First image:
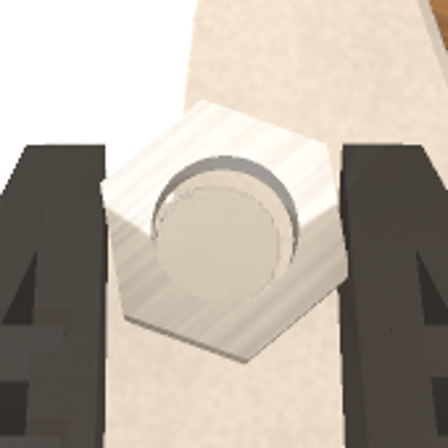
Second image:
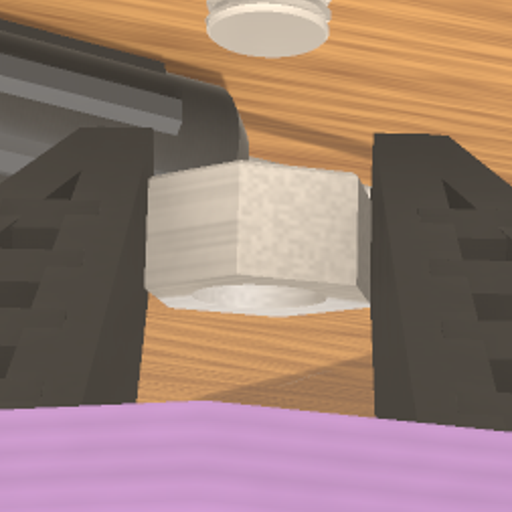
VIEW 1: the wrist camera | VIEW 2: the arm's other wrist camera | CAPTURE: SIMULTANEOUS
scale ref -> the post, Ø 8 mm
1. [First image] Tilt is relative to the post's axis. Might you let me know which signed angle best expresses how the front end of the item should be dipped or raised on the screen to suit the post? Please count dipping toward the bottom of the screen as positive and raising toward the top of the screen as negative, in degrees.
-6°
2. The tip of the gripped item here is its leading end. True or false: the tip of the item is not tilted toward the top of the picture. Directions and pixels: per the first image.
True
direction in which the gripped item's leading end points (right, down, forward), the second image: [0.03, -0.98, 0.21]
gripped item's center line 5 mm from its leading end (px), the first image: (224, 231)
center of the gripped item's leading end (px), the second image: (261, 187)
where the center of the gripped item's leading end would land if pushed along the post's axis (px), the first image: (217, 238)
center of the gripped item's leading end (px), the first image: (222, 240)
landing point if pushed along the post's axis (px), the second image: (268, 39)
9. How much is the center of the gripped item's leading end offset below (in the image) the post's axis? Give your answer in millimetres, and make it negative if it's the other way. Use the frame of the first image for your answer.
-1
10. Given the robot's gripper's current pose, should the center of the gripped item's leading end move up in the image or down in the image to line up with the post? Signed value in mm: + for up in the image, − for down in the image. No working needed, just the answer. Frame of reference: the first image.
-1
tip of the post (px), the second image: (267, 34)
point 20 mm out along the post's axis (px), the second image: (254, 344)
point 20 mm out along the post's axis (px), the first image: (229, 253)
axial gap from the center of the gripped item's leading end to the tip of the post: 10 mm
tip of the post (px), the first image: (218, 248)
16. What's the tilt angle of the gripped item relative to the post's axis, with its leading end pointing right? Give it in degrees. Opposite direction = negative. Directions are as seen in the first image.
1
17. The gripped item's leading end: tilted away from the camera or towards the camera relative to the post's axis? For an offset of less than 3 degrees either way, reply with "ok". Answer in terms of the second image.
towards
